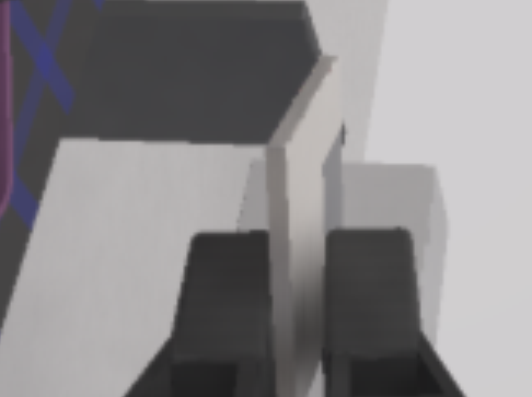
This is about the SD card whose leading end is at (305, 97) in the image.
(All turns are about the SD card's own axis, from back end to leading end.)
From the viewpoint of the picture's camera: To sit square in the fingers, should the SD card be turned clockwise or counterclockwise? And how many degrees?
12° counterclockwise

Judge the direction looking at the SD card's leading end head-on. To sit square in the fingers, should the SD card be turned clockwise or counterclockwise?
Counterclockwise

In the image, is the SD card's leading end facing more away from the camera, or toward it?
Toward

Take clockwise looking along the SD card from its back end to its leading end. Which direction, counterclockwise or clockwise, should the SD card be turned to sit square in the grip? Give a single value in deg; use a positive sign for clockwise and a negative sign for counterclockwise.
12
